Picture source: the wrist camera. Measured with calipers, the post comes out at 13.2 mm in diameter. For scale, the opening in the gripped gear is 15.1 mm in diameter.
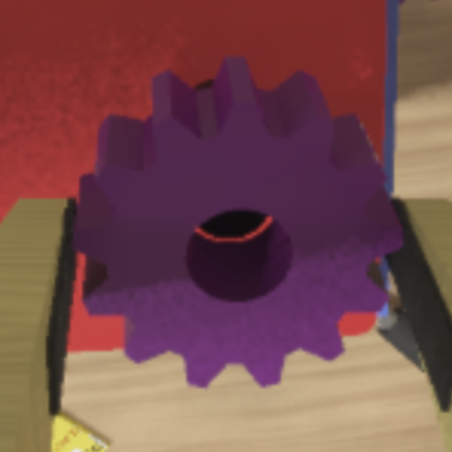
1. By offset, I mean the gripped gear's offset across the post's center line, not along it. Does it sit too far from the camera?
No.
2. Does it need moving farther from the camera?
Yes.
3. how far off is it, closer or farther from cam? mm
closer, 1 mm
